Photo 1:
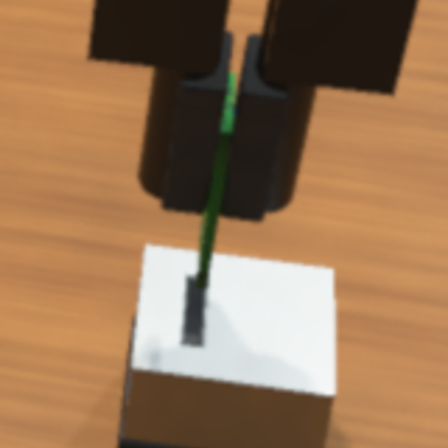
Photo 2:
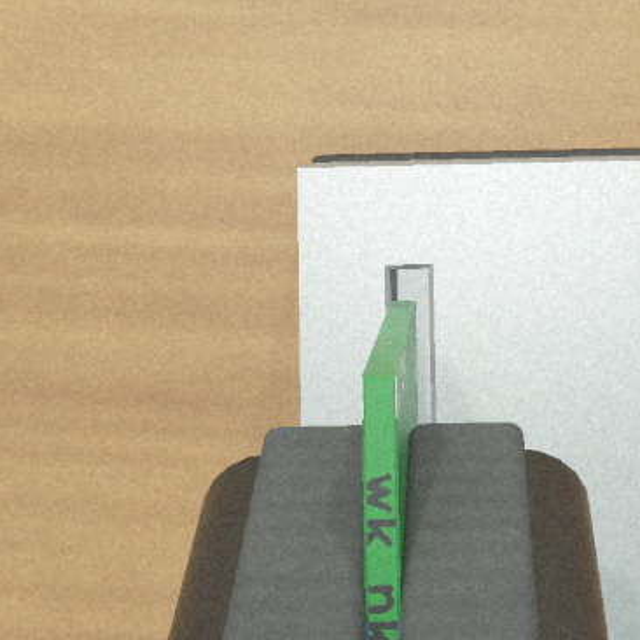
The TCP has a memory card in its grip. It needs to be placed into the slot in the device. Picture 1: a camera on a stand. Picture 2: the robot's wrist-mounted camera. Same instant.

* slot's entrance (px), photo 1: [195, 310]
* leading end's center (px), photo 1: [203, 257]
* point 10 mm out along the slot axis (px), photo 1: [202, 263]
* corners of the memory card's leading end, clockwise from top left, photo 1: [200, 225], [211, 226], [207, 291], [195, 289]
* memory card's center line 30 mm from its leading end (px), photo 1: [226, 111]
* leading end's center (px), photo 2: [406, 447]
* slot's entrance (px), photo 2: [411, 410]
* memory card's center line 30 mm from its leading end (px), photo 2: [384, 571]
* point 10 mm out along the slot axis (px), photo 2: [406, 436]
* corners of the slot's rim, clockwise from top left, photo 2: [389, 270], [428, 269], [433, 552], [394, 553]
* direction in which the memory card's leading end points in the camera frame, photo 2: [0.00, 0.07, 1.00]
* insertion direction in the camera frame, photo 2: [0.01, 0.08, 1.00]
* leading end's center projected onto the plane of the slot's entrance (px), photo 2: [412, 416]
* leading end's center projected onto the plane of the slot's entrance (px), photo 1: [195, 311]
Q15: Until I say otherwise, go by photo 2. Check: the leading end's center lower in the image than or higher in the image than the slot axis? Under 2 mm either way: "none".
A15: none
